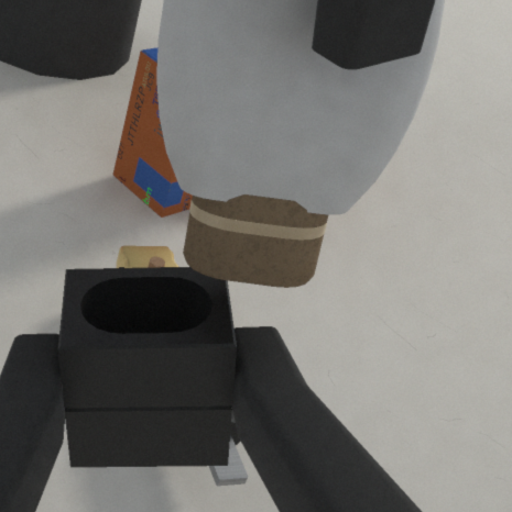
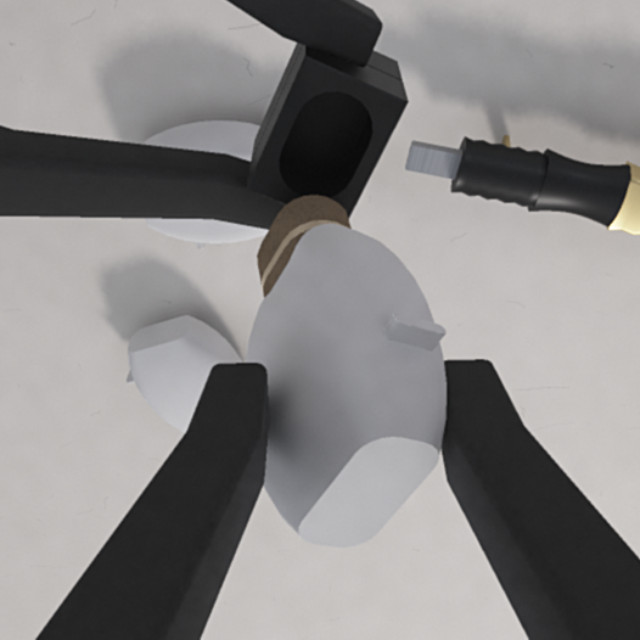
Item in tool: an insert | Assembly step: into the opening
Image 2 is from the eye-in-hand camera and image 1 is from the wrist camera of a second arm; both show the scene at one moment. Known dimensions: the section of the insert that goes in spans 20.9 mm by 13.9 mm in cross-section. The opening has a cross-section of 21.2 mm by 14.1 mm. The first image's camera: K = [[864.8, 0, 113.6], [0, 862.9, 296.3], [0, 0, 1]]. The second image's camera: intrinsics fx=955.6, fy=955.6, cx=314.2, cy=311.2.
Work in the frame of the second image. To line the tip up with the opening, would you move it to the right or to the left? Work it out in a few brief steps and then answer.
Tip at (301, 237), opening at (325, 147)
Gap along the axis ≈ 5.2 mm
Pushed straight in, it lands at (301, 226)
Its miss has a component of 22.4 px to the left
Scale that way ≈ 5.39 px/mm
Offset = 22.4 / 5.39 = 4.2 mm
So: right
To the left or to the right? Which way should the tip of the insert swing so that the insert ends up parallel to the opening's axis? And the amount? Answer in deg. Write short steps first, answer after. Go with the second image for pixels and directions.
Tip at (301, 237)
50 mm back along its center line: (355, 449)
If it were straight, that would be at (295, 389)
The difference has a component of 61.1 px to the right
At about 6.97 px/mm, that's 61.1 / 6.97 = 8.8 mm
Its back end leans asin(8.8 / 50) = 10° that way, so its tip points to the left
So: 10° right
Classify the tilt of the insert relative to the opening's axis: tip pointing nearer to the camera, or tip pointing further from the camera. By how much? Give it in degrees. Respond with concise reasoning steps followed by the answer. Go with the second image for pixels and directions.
If it were straight, the insert would be seen about 25° from end-on
It's seen about 40° from end-on
Its back end leans 40 - 25 = 15° further from the camera, so its tip points nearer to the camera
So: 15° nearer
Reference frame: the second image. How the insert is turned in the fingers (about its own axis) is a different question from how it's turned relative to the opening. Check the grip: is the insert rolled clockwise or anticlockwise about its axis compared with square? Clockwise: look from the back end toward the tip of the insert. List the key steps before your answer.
Across its tip, its midline runs from (269, 228) to (332, 247)
Square in the fingers, that would run from (266, 242) to (336, 233)
So it's rolled about 29° clockwise
So: clockwise
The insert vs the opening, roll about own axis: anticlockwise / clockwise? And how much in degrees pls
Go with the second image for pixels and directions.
2° clockwise
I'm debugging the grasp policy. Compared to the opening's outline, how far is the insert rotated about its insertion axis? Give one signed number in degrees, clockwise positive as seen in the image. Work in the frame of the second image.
2°
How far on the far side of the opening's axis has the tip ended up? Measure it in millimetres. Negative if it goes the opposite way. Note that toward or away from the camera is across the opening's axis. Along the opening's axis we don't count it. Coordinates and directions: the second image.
15.8
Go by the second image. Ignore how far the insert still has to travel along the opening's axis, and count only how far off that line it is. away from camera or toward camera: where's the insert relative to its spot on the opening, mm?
away from camera, 15.8 mm
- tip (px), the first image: (247, 267)
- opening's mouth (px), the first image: (146, 304)
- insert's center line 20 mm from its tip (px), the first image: (272, 144)
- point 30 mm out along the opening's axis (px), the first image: (143, 138)
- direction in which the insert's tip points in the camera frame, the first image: [-0.12, 0.90, 0.41]
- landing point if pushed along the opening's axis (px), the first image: (245, 292)
